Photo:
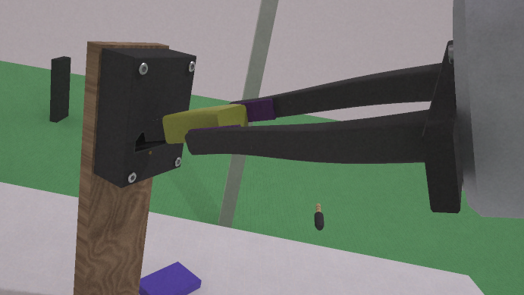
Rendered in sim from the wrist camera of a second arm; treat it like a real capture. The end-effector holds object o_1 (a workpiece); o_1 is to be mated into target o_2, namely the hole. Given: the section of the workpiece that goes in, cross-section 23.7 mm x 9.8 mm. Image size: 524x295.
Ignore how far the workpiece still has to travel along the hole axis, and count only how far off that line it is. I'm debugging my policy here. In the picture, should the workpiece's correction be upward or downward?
Downward
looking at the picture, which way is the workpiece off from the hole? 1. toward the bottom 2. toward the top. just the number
2
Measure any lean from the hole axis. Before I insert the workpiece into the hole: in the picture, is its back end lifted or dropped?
Lifted
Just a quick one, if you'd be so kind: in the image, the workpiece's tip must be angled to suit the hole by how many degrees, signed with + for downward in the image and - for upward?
-20°
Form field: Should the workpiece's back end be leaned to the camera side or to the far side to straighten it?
The back end should be leaned 8° to the far side.
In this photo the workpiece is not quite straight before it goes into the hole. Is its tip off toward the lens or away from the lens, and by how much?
Away from the lens, 8°
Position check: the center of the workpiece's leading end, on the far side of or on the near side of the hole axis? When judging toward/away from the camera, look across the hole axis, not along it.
Near side
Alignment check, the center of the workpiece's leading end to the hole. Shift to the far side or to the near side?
Far side
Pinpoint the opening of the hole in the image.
[151, 139]
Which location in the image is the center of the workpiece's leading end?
[159, 128]
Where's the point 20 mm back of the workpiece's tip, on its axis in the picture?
[189, 125]
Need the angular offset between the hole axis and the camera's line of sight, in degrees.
52
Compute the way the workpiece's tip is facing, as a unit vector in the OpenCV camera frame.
[-0.80, 0.05, 0.60]
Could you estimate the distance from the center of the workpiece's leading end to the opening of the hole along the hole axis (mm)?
7.9
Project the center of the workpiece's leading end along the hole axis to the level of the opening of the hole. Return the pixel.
[148, 123]
